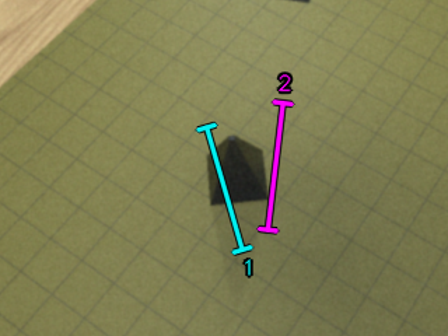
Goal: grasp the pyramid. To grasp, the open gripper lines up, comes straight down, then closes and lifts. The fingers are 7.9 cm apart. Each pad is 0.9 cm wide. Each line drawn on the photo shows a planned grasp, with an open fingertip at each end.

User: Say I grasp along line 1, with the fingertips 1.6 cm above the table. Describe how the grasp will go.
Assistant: It's held firmly, and lifts cleanly.
